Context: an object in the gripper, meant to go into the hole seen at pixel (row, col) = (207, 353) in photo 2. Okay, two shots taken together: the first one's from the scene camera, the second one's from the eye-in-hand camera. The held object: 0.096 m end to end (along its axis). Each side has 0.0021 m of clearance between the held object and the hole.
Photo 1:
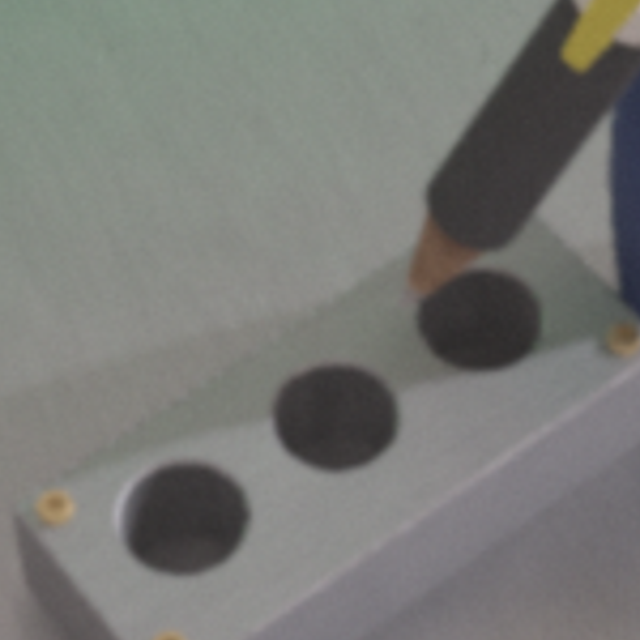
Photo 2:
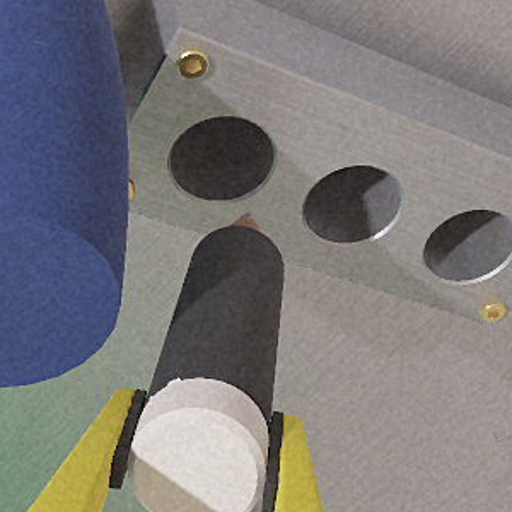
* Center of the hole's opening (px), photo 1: [335, 414]
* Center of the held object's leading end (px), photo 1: [403, 304]
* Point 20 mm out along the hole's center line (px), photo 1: [333, 351]
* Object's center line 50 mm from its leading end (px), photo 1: [523, 138]
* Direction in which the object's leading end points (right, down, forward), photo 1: [-0.37, 0.64, 0.67]
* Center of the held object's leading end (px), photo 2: [248, 216]
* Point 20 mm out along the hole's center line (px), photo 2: [374, 269]
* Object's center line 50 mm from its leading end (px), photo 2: [227, 318]
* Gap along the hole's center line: 3.1 mm
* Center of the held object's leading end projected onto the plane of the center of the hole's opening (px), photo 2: [246, 207]
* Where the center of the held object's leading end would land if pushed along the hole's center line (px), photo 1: [403, 314]
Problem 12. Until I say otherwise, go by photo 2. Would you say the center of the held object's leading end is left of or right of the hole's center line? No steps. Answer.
Left
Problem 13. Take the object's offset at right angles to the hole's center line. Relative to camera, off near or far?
Near
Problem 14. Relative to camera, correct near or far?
Far
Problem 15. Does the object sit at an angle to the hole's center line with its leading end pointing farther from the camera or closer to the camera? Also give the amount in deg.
Farther, 22.7°
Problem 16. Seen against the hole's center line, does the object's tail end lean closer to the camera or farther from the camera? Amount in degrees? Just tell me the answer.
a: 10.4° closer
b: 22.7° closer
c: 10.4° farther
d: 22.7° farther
b
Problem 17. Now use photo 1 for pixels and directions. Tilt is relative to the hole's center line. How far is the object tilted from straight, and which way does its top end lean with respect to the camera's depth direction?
2.3 degrees, top end away from the camera
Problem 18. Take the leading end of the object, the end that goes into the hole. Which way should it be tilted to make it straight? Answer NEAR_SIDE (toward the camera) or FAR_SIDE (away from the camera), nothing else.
FAR_SIDE
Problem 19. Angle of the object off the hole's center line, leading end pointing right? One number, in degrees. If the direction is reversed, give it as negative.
-23.4
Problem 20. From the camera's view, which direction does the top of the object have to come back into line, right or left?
Left
